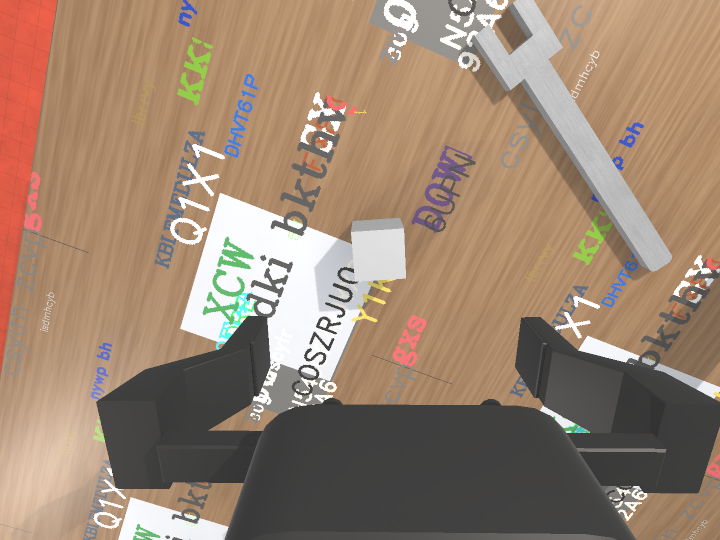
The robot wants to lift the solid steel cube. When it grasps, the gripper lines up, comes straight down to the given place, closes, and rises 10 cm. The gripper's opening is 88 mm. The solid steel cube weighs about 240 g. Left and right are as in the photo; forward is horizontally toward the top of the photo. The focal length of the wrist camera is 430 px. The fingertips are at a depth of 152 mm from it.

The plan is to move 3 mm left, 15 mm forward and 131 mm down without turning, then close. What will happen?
It's held firmly, and lifts cleanly.

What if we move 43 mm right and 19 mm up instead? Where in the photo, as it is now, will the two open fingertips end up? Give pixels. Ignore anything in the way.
[393, 371] and [677, 372]

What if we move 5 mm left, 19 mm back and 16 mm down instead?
[268, 364] and [485, 365]

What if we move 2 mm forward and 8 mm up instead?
[263, 347] and [526, 348]

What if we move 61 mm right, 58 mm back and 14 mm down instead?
[428, 447] and [635, 448]

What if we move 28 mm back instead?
[274, 408] and [508, 409]
